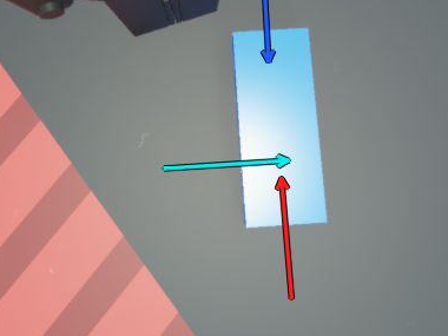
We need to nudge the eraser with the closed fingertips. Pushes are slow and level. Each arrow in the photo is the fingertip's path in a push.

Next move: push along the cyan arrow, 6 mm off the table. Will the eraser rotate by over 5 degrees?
Yes
